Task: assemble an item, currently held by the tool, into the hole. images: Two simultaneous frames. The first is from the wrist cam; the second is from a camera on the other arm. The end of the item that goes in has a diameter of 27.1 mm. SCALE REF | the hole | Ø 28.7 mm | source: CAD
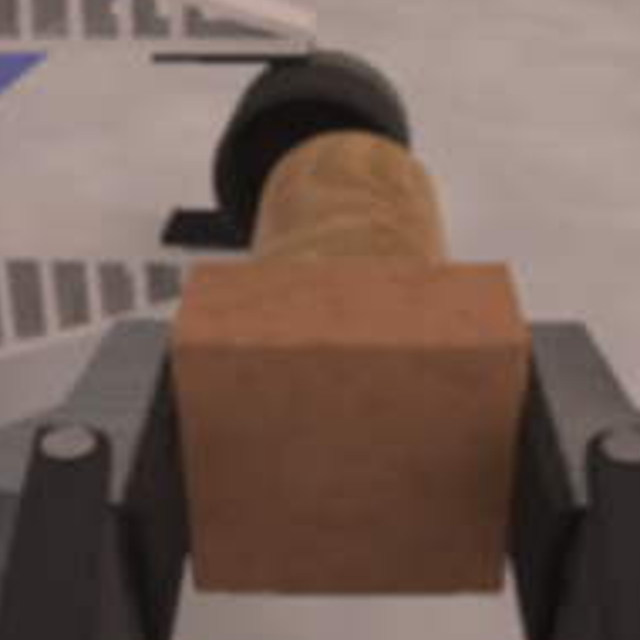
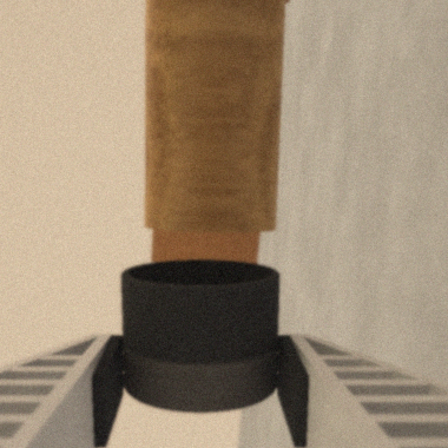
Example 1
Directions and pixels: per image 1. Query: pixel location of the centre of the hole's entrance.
x=310, y=183
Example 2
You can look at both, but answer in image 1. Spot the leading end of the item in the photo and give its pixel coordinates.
x=350, y=216
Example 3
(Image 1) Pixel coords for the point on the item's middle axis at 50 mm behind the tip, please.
x=349, y=403
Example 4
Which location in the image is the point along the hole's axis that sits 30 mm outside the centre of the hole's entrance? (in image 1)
x=291, y=266
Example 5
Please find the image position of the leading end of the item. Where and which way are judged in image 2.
x=210, y=227
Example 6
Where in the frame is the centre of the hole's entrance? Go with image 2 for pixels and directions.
x=200, y=271
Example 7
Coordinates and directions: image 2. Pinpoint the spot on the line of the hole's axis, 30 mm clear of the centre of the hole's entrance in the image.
x=200, y=114
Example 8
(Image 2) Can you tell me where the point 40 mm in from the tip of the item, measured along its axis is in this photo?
x=214, y=21
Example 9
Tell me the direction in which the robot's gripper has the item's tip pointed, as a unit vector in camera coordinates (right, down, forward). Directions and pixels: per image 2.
[-0.02, 0.98, 0.20]
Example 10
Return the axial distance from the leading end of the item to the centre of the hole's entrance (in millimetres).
8 mm
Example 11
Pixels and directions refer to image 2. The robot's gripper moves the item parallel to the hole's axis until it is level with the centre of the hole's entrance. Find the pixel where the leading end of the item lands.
x=210, y=265
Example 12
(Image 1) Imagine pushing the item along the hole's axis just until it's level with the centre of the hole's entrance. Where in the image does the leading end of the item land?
x=352, y=196
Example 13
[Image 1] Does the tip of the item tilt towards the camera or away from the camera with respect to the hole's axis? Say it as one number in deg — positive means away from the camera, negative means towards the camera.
-1
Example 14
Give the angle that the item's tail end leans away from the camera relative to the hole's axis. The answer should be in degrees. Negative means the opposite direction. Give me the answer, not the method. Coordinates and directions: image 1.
1
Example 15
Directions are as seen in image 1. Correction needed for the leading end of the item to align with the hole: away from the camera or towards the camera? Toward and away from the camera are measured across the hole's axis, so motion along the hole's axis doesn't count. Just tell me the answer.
towards
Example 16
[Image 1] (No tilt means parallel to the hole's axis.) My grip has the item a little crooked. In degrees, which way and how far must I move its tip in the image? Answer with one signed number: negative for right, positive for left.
-3°
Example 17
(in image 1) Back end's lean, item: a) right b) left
a
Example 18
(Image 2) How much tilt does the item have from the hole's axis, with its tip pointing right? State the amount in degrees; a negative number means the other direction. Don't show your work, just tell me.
-1
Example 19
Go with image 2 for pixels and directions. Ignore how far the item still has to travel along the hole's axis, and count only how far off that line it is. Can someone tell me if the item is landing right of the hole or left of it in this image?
It's landing right of it.
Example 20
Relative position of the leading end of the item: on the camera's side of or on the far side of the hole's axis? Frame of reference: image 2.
far side
